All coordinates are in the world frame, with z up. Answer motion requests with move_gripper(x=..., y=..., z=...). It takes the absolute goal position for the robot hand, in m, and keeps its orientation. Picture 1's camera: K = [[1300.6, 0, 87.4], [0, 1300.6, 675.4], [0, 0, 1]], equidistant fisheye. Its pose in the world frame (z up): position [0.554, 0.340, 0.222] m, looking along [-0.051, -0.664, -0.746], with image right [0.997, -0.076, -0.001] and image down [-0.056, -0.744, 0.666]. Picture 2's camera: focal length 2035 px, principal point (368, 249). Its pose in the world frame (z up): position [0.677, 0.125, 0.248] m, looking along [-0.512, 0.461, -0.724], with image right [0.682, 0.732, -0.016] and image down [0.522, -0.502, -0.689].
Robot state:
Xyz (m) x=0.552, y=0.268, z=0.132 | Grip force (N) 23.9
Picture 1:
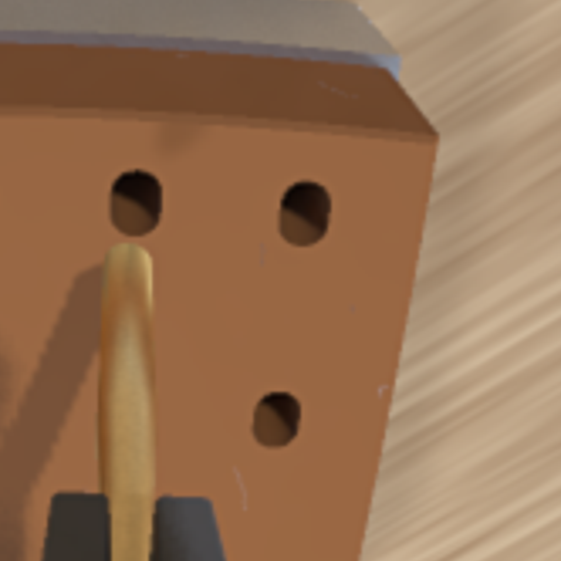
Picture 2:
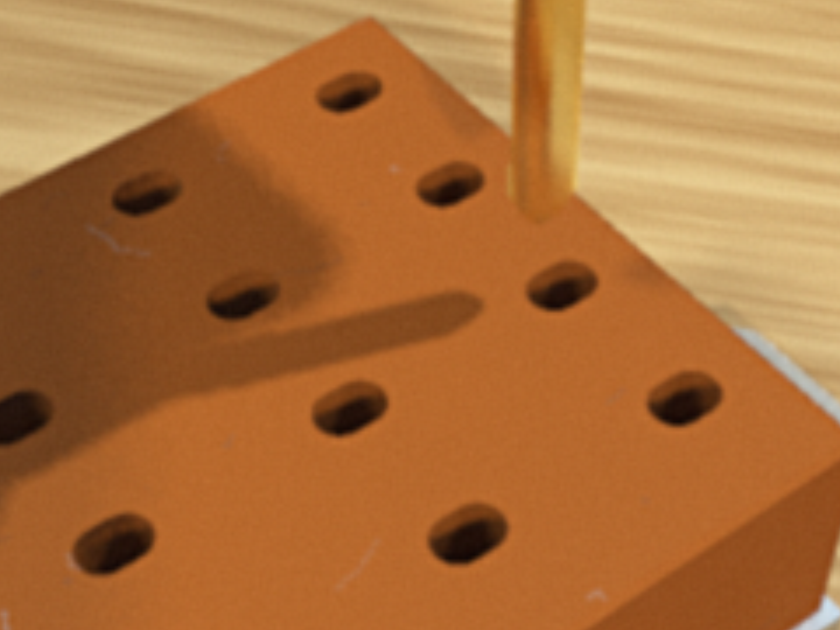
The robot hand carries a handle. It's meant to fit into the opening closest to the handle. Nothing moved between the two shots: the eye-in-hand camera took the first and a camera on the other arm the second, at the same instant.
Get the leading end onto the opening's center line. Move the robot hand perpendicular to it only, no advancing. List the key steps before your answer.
Now at x=0.552, y=0.268, z=0.132
Move by x=0.002, y=0.003, z=0.000
x: 0.552 + 0.002 = 0.554
y: 0.268 + 0.003 = 0.271
z: 0.132 + 0.000 = 0.132
So: move_gripper(x=0.554, y=0.271, z=0.132)
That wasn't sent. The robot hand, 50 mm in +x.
move_gripper(x=0.602, y=0.268, z=0.132)
